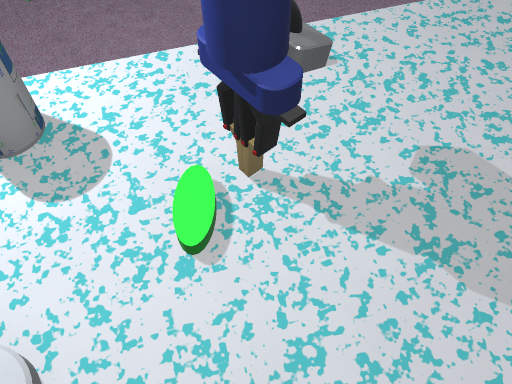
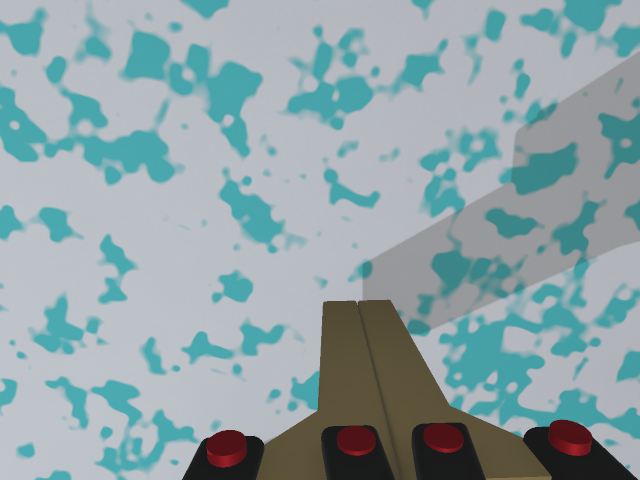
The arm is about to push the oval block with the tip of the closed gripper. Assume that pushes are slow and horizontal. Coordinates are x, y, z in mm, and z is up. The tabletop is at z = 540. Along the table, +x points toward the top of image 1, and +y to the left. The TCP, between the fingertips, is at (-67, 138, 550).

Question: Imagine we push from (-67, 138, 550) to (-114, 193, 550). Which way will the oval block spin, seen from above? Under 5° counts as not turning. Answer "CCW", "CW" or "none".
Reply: CCW
